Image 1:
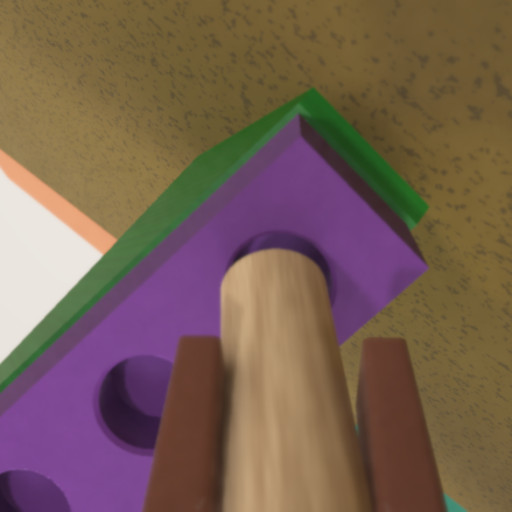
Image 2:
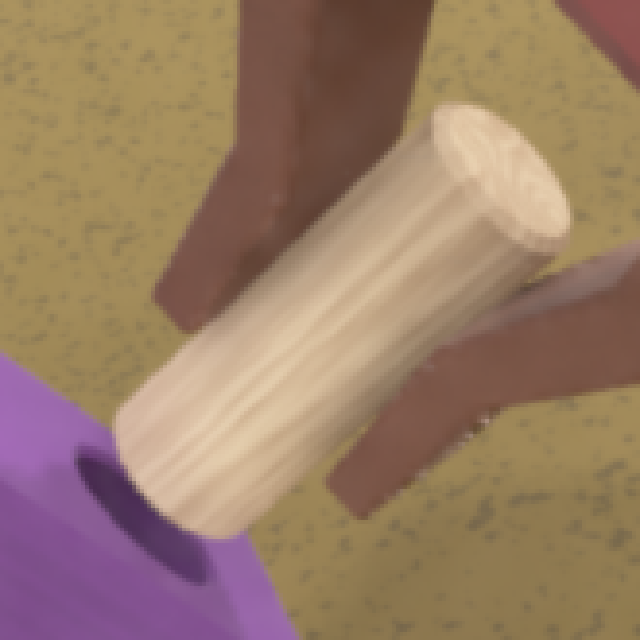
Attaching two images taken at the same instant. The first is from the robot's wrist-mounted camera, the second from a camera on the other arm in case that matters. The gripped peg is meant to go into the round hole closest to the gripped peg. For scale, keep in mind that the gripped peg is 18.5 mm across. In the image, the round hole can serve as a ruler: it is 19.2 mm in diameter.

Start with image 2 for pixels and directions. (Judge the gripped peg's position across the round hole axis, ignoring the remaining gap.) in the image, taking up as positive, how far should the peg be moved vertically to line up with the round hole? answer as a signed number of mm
-1 mm

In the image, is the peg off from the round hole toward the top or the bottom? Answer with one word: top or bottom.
top

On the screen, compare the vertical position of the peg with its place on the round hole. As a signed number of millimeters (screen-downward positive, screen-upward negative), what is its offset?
-1 mm

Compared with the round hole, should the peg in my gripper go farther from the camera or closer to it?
It should go closer to the camera.

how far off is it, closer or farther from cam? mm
farther, 2 mm

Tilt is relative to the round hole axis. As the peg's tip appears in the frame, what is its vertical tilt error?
Tip tilted up

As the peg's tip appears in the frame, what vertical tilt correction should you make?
Tip tilted down

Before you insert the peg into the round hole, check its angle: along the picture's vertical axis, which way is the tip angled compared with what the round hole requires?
Up

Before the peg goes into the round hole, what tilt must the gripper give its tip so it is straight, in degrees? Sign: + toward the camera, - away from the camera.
+19°
